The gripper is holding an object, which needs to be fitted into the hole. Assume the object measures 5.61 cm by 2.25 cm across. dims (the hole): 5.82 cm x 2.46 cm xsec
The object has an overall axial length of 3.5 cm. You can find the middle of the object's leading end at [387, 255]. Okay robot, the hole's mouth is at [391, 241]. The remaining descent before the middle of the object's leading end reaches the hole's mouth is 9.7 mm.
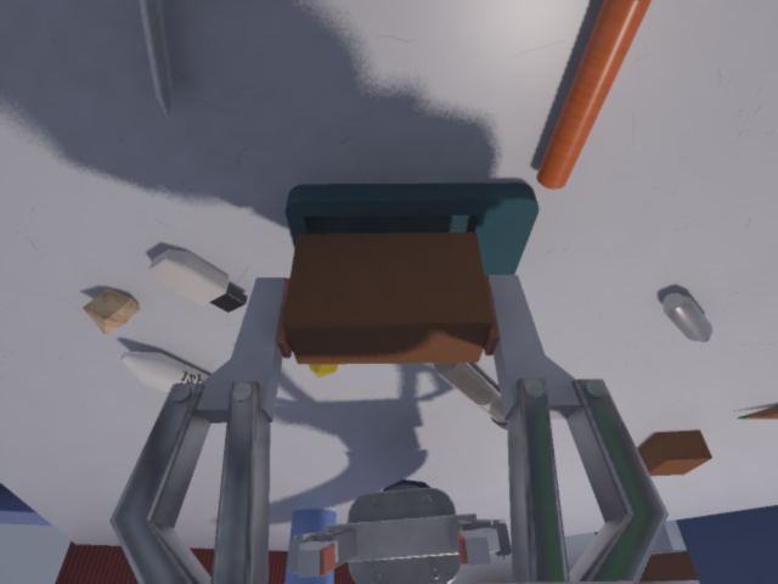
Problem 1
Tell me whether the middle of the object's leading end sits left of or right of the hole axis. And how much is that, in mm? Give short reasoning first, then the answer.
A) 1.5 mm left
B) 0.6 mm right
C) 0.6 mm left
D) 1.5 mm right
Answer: Leading end at [387, 255], hole at [391, 241]
Gap along the axis ≈ 9.7 mm
Pushed straight in, it lands at [386, 234]
Its miss has a component of 4.2 px left
Scale that way ≈ 2.84 px/mm
Offset = 4.2 / 2.84 = 1.5 mm
Answer: A
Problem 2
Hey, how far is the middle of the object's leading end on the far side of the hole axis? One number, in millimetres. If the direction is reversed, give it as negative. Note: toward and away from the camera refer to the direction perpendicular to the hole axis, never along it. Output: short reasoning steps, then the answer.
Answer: Leading end at [387, 255], hole at [391, 241]
Gap along the axis ≈ 9.7 mm
Pushed straight in, it lands at [386, 234]
Its miss has a component of 7.0 px closer to the camera
Scale that way ≈ 1.96 px/mm
Offset = 7.0 / 1.96 = 3.6 mm
Answer: -3.6
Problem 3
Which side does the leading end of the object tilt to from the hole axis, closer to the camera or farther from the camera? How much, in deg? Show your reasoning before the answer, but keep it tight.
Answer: If it were straight, the object would be seen about 49° from end-on
It's seen about 49° from end-on
Its rear end leans 49 - 49 = 0°
Answer: 0°
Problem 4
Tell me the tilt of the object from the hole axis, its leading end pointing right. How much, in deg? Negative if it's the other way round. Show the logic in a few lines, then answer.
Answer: Leading end at [387, 255]
30 mm back along its center line: [387, 332]
If it were straight, that would be at [387, 333]
The difference has a component of 0.4 px right
At about 3.41 px/mm, that's 0.4 / 3.41 = 0.1 mm
Its rear end leans asin(0.1 / 30) = 0° that way
Answer: 0
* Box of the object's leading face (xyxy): [300, 232, 473, 276]
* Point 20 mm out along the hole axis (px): [391, 286]
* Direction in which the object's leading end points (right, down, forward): [-0.01, -0.80, 0.59]
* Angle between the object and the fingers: 0°
